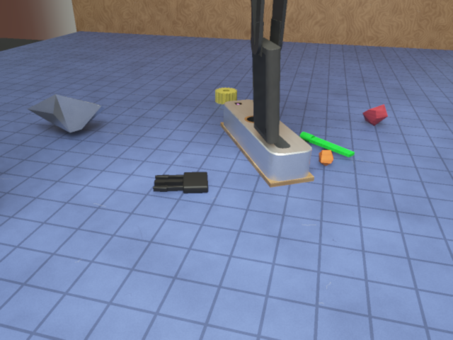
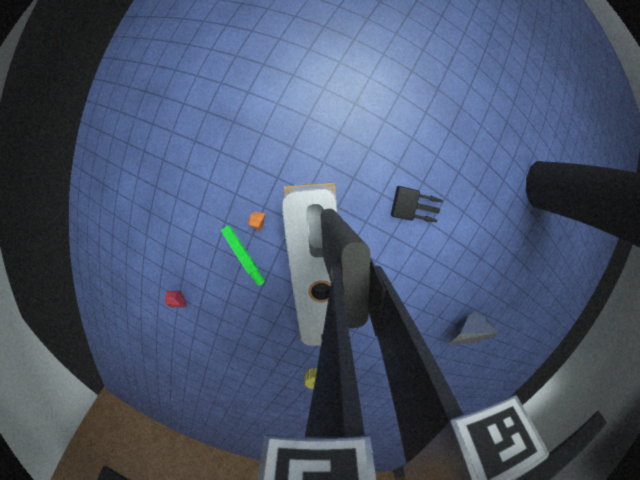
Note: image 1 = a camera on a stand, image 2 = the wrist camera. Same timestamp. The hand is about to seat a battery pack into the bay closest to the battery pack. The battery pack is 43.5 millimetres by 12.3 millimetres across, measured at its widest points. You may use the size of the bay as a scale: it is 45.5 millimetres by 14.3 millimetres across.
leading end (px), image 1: (266, 133)
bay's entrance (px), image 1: (275, 138)
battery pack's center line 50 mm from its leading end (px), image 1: (265, 84)
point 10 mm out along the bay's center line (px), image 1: (276, 129)
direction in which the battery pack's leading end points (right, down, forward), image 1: [0.07, 0.84, 0.54]
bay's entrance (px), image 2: (316, 231)
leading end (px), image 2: (329, 235)
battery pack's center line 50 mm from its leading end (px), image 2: (341, 259)
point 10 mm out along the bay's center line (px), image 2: (316, 235)
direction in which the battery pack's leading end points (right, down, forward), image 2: [-0.10, -0.29, 0.95]
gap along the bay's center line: 5.5 mm
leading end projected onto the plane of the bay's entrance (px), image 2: (329, 233)
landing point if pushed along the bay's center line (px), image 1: (265, 139)
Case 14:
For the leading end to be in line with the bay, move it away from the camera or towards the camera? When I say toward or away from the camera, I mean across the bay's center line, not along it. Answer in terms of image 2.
towards
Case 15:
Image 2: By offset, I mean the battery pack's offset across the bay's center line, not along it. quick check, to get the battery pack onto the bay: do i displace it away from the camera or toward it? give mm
toward the camera, 2.3 mm
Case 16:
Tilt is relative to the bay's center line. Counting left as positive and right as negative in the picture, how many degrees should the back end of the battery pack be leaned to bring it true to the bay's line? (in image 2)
5°
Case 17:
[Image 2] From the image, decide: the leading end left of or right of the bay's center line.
right
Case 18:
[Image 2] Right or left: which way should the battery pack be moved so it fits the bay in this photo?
left
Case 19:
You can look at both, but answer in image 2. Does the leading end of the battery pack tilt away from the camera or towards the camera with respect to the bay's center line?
away
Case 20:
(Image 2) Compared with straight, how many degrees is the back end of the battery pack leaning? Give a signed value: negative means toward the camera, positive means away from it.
-3°
